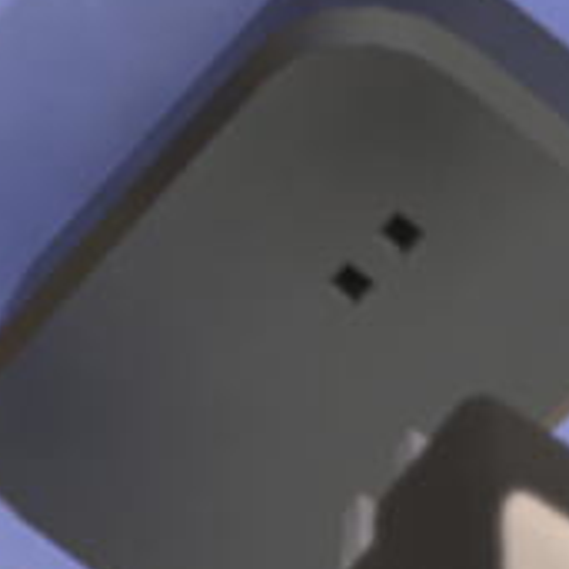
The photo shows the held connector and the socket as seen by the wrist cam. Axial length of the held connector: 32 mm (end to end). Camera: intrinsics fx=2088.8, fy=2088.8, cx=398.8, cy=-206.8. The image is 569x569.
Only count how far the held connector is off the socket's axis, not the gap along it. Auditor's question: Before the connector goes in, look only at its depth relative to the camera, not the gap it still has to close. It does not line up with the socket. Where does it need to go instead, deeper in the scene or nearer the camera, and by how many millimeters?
Nearer the camera, 3 mm
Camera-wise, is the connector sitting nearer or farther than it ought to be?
farther
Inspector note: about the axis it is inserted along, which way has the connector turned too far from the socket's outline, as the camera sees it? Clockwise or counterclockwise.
counterclockwise
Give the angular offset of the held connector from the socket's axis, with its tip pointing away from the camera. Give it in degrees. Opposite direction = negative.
4
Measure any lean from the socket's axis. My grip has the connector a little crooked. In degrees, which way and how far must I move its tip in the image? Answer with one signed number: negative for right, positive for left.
-7°
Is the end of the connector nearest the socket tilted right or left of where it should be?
left
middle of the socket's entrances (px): (373, 259)
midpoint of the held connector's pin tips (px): (388, 477)
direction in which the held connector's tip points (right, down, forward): [-0.01, -0.27, 0.96]
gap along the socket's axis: 17 mm
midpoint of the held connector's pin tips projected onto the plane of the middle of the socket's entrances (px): (422, 312)
